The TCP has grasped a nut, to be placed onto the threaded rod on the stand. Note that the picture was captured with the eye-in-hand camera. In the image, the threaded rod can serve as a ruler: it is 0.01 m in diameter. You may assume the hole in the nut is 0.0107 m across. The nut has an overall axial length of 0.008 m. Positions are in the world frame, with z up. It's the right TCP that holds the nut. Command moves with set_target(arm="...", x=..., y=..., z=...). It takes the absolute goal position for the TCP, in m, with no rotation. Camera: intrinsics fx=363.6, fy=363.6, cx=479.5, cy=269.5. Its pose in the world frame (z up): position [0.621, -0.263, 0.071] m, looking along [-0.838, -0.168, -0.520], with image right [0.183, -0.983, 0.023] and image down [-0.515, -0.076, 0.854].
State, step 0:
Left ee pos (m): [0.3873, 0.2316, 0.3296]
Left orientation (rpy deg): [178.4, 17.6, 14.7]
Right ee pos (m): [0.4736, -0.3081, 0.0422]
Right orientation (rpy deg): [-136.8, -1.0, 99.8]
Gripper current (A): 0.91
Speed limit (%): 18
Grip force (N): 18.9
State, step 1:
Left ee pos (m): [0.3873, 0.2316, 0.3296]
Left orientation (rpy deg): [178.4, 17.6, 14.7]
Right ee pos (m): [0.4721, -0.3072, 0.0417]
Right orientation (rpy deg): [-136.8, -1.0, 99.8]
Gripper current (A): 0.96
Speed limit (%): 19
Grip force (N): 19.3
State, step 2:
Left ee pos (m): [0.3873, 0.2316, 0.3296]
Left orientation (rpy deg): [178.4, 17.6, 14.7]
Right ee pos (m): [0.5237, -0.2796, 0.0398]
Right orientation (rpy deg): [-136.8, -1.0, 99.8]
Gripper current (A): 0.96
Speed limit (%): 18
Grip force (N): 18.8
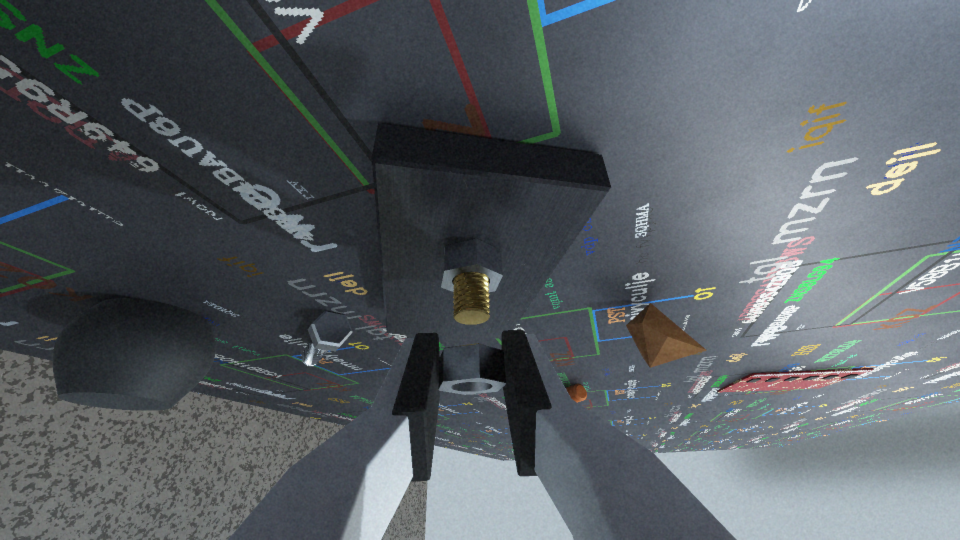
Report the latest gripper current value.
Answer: 0.96 A

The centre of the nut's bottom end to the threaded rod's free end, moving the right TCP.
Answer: set_target(arm="right", x=0.5295, y=-0.2788, z=0.0319)
